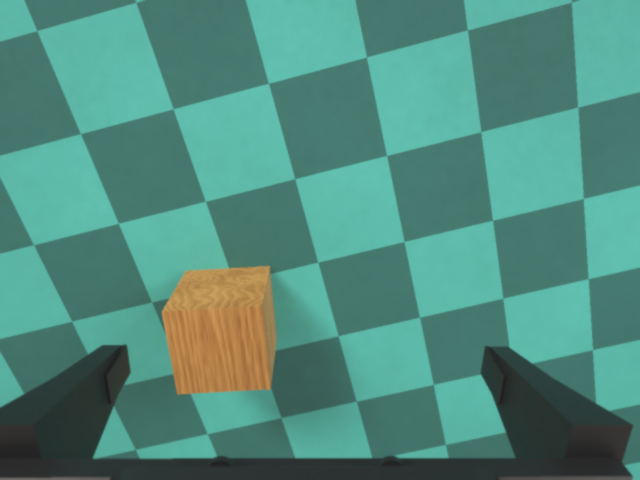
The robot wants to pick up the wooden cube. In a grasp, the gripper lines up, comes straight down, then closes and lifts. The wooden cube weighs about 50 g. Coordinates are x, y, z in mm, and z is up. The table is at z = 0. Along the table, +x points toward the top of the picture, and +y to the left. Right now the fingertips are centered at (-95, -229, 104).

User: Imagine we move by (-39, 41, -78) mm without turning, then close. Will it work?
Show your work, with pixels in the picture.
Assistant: Open fingertips: (111, 335) and (336, 336)
Their height above the table: 26 mm
Way in: clear.
The fingers overlap it by 17 mm from their tips.
Width at the pads: 43 mm
Once gripped, the pads press on it head-on.
Weight: about 50 g
Center of mass: (226, 326), 3 mm horizontally from the middle of where it's gripped
The pads can hold that.
Answer: Yes.
